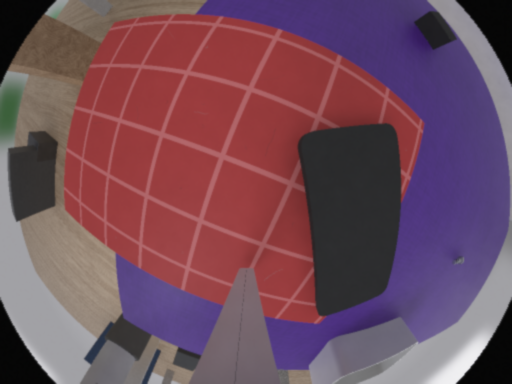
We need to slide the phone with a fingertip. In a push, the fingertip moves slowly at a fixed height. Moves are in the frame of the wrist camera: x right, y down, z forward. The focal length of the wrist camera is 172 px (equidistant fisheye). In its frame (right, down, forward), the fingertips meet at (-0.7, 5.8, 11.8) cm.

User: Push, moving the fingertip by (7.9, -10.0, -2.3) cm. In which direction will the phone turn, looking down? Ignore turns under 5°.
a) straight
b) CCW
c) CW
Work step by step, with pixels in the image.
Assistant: The push goes from (246, 270) to (363, 129).
In the image, it goes mostly up.
The center of mass is at (360, 237).
The push's line passes left of the center of mass.
Pushing up, left of the center of mass, turns it clockwise.
Answer: c
